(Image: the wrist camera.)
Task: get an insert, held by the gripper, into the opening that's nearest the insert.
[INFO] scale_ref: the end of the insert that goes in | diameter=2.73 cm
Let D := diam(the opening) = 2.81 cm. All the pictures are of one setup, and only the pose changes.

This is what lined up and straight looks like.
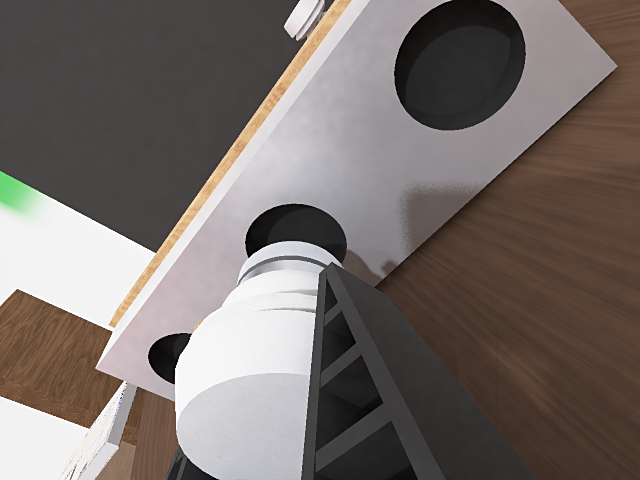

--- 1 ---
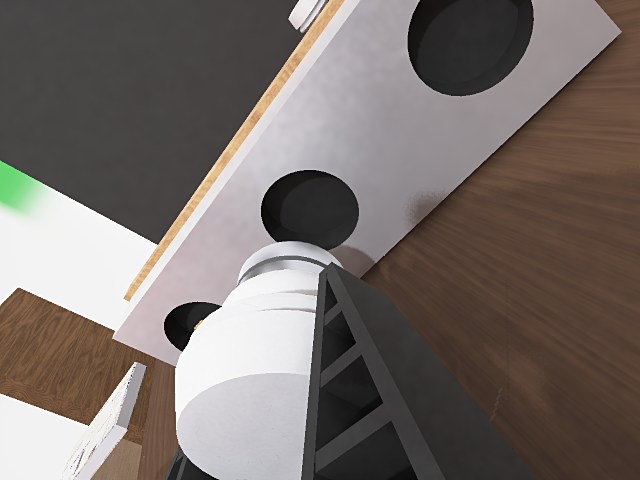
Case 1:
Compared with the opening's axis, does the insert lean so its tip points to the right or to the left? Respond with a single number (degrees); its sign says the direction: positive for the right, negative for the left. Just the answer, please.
0
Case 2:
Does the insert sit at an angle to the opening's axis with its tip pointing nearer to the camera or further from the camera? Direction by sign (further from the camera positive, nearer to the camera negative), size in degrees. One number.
0
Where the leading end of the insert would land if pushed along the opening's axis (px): [297, 228]

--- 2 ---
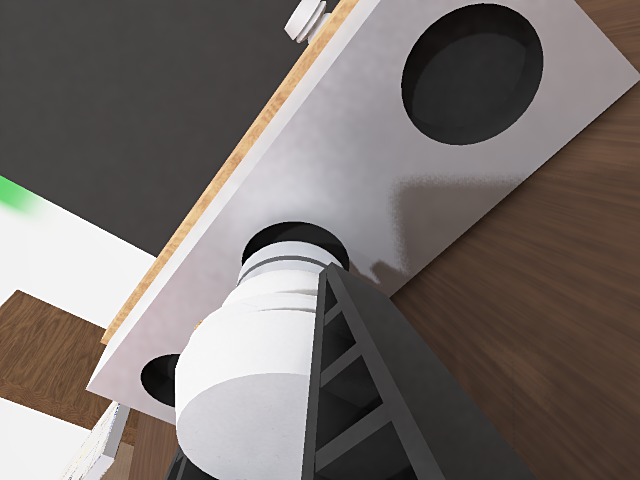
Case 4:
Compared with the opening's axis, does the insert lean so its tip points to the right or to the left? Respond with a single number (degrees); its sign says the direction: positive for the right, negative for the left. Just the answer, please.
0
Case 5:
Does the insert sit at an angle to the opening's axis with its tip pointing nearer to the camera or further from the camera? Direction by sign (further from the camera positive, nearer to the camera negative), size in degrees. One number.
0
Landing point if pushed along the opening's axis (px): [294, 267]

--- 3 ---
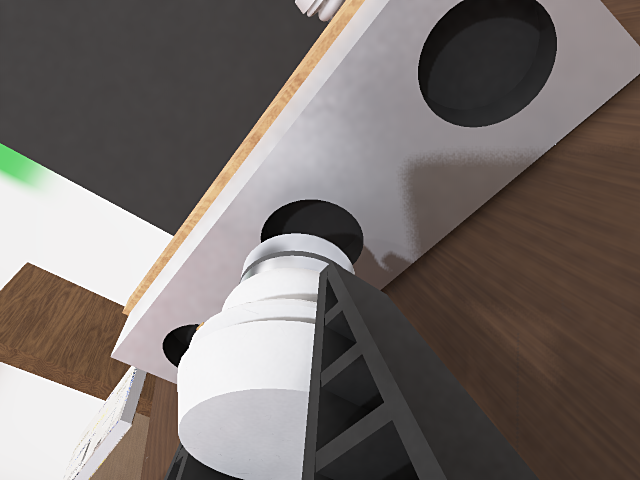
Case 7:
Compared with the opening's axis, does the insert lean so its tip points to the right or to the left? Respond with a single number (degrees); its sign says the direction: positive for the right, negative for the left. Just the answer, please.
1
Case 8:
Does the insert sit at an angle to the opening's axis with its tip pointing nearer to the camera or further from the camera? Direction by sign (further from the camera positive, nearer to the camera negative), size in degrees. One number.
-3
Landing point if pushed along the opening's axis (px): [302, 236]
